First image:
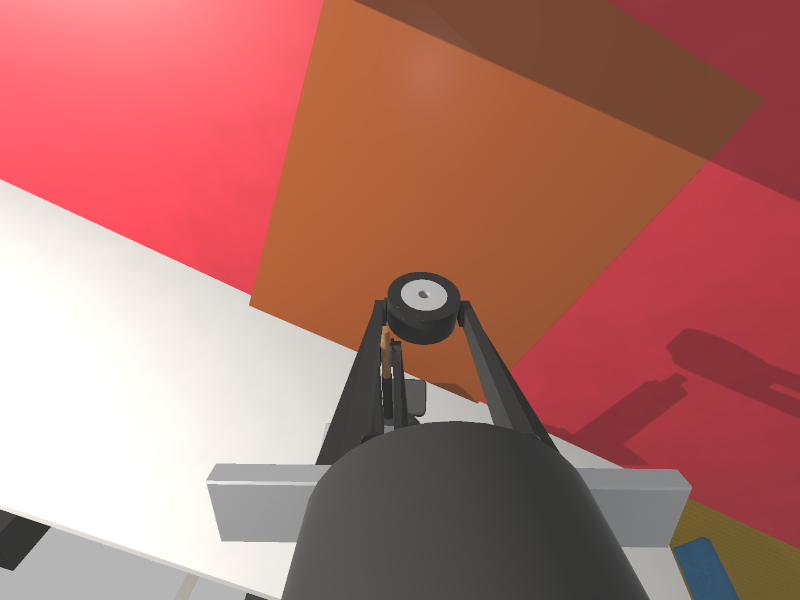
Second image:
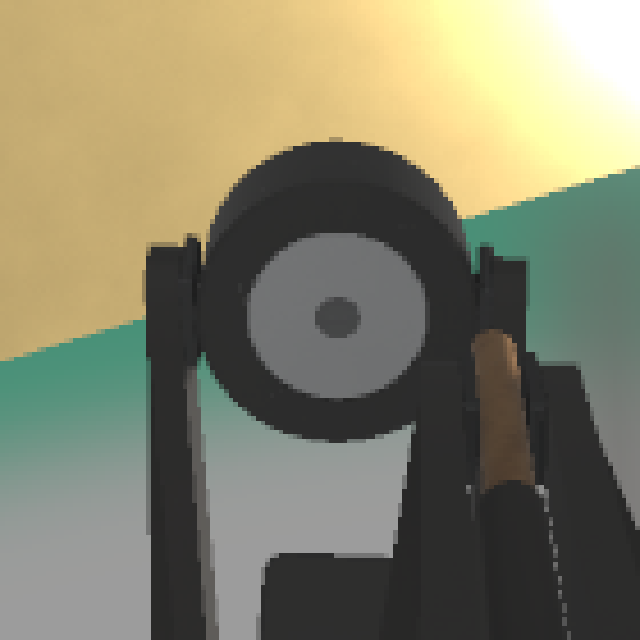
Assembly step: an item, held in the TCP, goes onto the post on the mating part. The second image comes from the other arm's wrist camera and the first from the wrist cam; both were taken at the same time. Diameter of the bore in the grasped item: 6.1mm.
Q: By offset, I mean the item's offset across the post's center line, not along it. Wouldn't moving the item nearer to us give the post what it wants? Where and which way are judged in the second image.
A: No
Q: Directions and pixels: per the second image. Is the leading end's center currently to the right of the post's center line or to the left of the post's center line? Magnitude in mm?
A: Left, 20.5 mm
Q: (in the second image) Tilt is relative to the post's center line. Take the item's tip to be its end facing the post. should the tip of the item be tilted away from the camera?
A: no
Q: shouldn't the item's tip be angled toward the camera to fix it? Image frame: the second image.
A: yes
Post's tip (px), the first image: [384, 329]
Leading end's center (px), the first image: [421, 319]
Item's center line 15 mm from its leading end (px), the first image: [423, 299]
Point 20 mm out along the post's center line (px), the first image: [383, 305]
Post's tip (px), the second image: [492, 350]
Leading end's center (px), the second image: [337, 318]
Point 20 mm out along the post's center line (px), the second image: [486, 299]
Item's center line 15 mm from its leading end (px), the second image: [337, 277]
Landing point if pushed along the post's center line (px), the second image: [335, 338]
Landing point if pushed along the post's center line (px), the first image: [420, 328]
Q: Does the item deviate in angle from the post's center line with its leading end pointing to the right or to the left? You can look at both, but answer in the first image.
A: Left
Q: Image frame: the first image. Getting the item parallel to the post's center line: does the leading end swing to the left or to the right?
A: Right
